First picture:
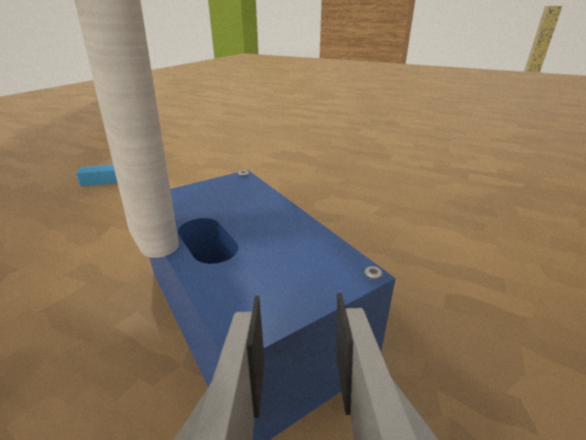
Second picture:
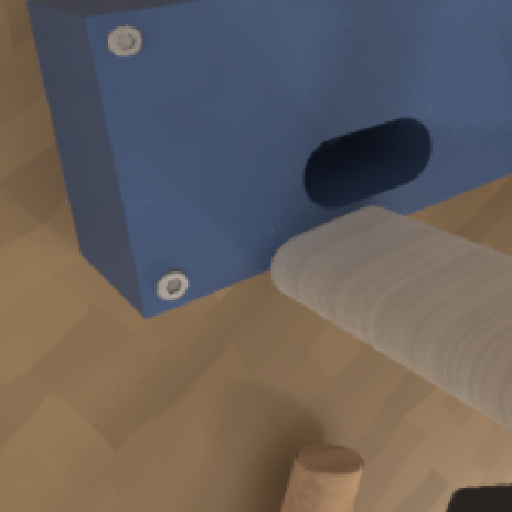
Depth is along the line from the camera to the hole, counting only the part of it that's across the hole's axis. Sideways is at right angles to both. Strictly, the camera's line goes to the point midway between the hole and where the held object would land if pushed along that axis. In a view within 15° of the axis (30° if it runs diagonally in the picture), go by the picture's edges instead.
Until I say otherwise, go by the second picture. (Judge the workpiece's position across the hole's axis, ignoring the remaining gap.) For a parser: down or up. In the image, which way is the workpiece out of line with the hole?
down
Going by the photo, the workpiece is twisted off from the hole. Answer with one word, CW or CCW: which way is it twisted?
CCW
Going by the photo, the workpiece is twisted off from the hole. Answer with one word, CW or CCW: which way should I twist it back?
CW
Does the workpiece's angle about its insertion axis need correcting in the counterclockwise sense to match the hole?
No.
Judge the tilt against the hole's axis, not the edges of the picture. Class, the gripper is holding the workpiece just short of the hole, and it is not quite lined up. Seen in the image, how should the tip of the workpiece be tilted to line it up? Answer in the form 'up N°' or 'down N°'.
up 1.9°
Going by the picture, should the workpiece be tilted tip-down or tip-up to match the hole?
tip-up
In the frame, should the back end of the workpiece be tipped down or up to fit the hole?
down
